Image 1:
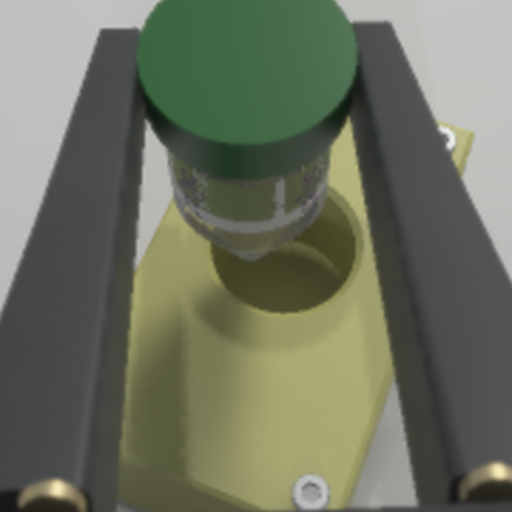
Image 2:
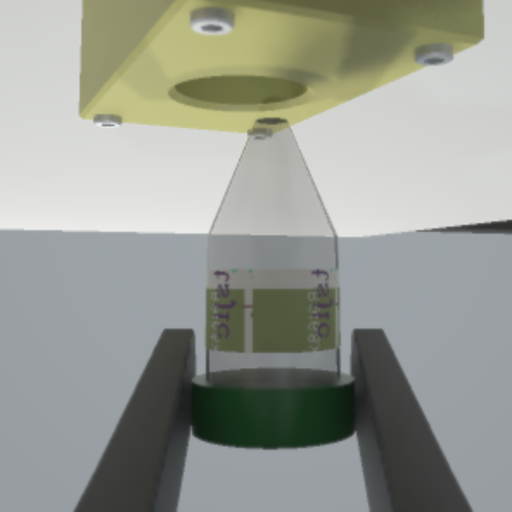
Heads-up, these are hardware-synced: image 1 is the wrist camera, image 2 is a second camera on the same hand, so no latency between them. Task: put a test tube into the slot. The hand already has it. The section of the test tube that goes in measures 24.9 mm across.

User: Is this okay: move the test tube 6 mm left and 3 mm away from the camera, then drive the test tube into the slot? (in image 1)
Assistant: No. That move goes the wrong way. Shift the test tube 6 mm right and 3 mm away from the camera. Then push it straight in.
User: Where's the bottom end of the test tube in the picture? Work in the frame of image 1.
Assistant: [250, 243]
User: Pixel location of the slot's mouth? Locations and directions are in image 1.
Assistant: [283, 241]
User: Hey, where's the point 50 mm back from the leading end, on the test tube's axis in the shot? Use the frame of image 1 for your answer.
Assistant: [247, 81]
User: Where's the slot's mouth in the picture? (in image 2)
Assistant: [241, 95]
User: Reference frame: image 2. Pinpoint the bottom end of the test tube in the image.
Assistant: [271, 120]
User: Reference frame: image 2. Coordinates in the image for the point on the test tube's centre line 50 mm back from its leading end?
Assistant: [273, 388]
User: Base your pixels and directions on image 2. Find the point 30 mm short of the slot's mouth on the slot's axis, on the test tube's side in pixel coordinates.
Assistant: [240, 248]
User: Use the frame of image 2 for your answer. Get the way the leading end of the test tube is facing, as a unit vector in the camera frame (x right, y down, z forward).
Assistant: [-0.01, -0.99, 0.11]
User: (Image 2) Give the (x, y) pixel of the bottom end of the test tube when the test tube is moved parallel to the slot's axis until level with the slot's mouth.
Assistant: [271, 91]
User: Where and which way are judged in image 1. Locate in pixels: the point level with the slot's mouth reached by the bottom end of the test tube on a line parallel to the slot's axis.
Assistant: [250, 258]
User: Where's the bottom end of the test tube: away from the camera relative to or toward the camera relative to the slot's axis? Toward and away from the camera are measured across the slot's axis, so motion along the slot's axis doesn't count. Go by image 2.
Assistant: Toward
